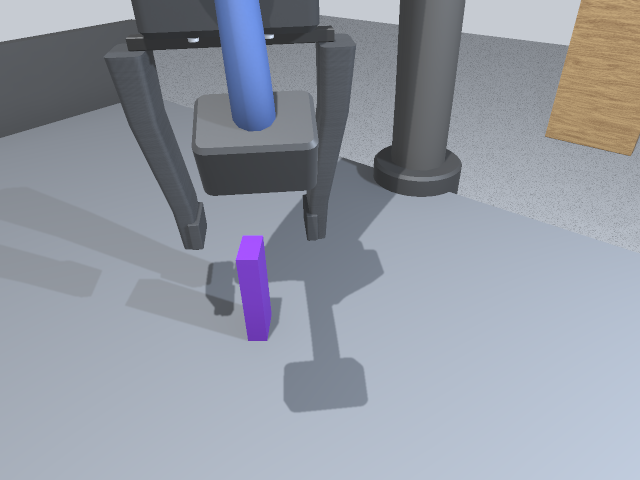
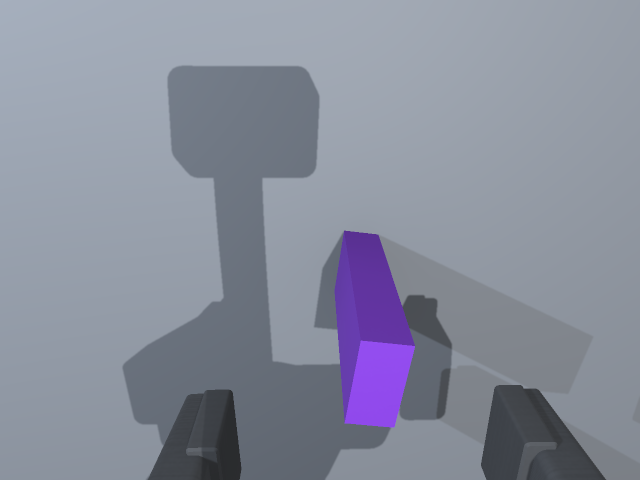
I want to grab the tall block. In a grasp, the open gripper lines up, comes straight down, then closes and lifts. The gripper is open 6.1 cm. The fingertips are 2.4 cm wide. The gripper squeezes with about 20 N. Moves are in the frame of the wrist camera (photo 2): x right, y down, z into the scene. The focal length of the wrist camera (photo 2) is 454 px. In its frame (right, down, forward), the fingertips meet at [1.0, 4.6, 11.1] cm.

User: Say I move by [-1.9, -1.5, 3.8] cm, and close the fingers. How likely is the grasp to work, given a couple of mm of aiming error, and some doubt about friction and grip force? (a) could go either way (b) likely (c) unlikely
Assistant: a
